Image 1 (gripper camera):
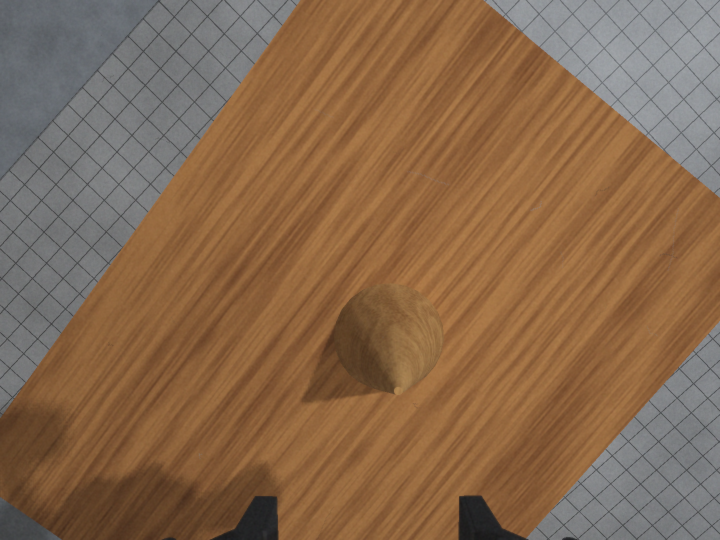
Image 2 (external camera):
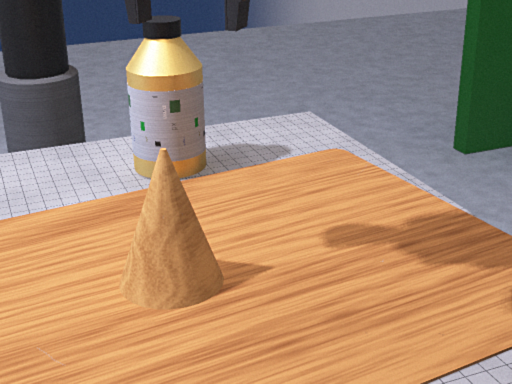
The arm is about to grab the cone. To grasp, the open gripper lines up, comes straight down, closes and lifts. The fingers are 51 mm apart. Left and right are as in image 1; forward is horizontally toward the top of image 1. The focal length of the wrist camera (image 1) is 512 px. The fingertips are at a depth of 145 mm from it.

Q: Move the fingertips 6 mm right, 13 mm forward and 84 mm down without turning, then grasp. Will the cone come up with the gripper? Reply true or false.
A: true
